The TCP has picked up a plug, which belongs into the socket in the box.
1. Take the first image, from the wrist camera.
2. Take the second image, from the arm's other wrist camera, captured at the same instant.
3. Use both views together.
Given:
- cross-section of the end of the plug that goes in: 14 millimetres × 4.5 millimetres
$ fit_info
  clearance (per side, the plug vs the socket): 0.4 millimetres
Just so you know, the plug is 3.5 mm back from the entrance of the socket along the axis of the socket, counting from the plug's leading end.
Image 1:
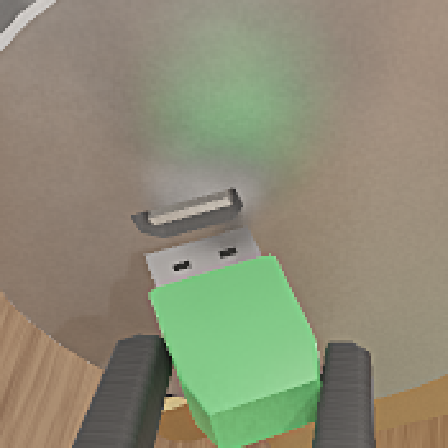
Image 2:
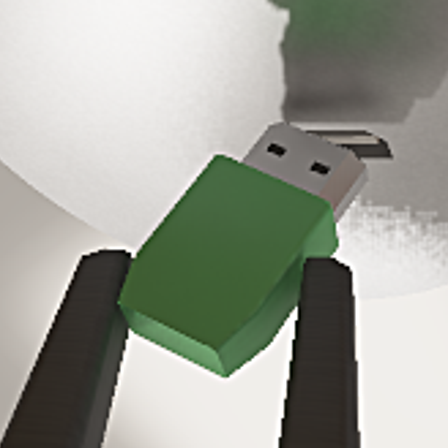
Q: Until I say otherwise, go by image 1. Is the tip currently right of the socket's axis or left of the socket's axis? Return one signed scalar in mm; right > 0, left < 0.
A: 1.4

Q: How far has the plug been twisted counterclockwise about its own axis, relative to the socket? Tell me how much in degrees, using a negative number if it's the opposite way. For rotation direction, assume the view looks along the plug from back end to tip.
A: -13.3

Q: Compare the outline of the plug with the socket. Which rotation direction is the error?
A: Clockwise

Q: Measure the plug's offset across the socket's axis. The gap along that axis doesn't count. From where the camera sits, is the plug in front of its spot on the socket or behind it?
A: behind

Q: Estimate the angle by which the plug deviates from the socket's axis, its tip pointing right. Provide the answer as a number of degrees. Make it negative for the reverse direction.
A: -15.5

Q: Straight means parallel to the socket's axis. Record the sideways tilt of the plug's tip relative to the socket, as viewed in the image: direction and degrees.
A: Left, 15.5°

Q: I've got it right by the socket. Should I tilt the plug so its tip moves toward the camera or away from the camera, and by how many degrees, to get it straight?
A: Tip toward the camera, 6.9°

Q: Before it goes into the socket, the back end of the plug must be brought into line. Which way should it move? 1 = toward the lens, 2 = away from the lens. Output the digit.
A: 2
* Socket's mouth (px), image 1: [190, 215]
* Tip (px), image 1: [199, 251]
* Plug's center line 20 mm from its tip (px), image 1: [242, 351]
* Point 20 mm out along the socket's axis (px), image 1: [186, 328]
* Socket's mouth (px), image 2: [334, 144]
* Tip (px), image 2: [319, 146]
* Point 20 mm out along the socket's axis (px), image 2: [291, 268]
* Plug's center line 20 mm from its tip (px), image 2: [229, 266]
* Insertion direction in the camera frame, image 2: [0.19, -0.83, 0.52]
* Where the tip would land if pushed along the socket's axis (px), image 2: [326, 125]
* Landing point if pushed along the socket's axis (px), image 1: [200, 233]

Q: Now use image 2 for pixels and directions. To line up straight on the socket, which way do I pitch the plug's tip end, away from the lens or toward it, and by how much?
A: Away from the lens, 8.3°

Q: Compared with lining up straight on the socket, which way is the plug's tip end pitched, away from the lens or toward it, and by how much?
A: Toward the lens, 8.3°
